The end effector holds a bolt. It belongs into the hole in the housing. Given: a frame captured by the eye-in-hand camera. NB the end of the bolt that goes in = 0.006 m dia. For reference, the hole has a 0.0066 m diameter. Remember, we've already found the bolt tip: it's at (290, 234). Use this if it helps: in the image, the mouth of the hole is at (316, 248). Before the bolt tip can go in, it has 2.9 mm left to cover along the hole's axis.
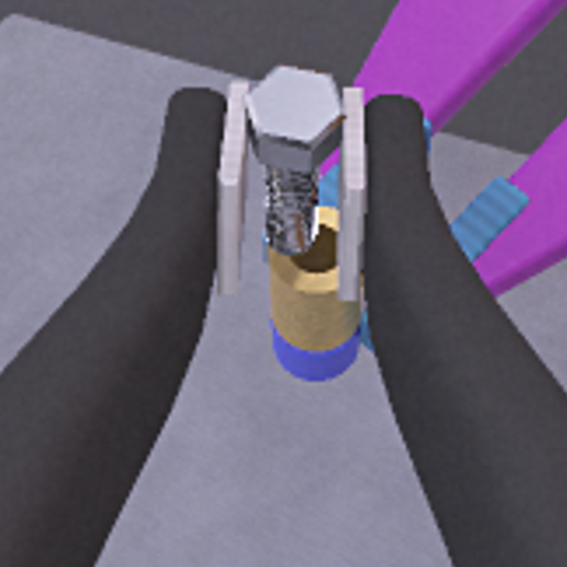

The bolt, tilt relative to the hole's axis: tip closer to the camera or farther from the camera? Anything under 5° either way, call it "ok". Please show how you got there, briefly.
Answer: If it were straight, the bolt would be seen about 27° from end-on
It's seen about 28° from end-on
Its back end leans 28 - 27 = 1° farther from the camera, so its tip points closer to the camera
Answer: ok
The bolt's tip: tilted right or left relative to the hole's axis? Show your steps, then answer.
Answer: Tip at (290, 234)
20 mm back along its center line: (293, 145)
If it were straight, that would be at (287, 146)
The difference has a component of 6.1 px right
At about 9.56 px/mm, that's 6.1 / 9.56 = 0.6 mm
Its back end leans asin(0.6 / 20) = 2° that way, so its tip points left
Answer: Left
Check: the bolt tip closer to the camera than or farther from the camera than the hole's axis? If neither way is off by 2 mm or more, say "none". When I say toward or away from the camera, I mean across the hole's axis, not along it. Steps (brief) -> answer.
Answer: Tip at (290, 234), hole at (316, 248)
Gap along the axis ≈ 2.9 mm
Pushed straight in, it lands at (290, 245)
Its miss has a component of 3.4 px farther from the camera
Scale that way ≈ 7.66 px/mm
Offset = 3.4 / 7.66 = 0.4 mm
Answer: none
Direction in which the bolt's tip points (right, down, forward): [-0.01, 0.58, 0.81]
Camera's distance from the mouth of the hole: 19.8 cm
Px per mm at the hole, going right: 8.6
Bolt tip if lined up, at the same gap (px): (316, 237)
